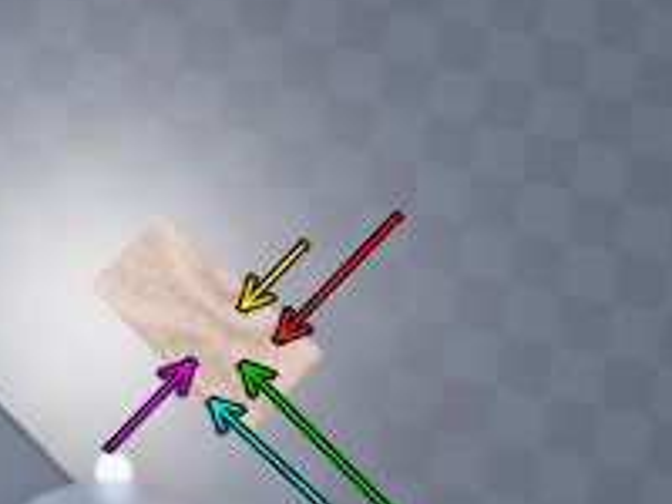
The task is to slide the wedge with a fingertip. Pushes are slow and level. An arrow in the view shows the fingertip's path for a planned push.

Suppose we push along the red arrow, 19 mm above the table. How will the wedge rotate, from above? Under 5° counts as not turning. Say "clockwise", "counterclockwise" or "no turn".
clockwise
